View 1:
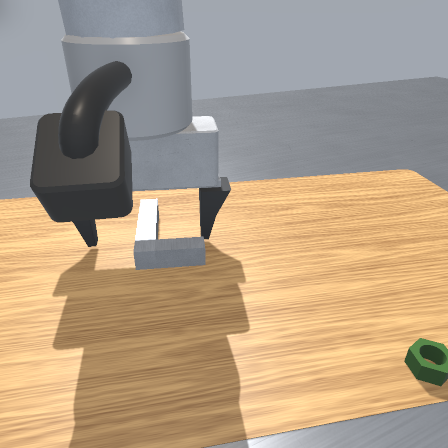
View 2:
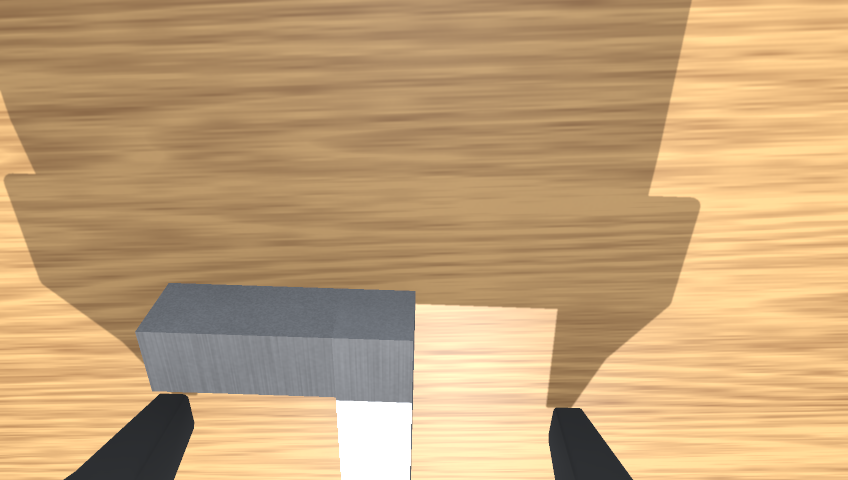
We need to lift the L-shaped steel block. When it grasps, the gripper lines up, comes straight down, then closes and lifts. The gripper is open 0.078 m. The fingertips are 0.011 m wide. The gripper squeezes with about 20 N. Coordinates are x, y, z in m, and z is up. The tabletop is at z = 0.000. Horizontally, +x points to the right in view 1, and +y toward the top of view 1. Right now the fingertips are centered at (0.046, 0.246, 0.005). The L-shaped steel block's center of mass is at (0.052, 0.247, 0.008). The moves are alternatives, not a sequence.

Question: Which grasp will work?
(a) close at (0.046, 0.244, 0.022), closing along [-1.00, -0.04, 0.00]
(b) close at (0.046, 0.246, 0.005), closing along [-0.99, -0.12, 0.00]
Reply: (b)

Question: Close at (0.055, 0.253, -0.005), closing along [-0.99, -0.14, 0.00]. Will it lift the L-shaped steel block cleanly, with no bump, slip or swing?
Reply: No.

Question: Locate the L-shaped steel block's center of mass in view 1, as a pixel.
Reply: (157, 236)

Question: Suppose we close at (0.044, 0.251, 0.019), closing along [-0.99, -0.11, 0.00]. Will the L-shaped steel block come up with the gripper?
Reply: No

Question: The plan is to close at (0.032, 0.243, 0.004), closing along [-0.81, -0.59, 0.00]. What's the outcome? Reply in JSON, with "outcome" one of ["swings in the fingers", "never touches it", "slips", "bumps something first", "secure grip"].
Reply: {"outcome": "secure grip"}

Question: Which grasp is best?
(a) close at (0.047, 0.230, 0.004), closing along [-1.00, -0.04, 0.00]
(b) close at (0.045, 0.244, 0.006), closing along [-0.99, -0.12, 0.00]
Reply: (b)
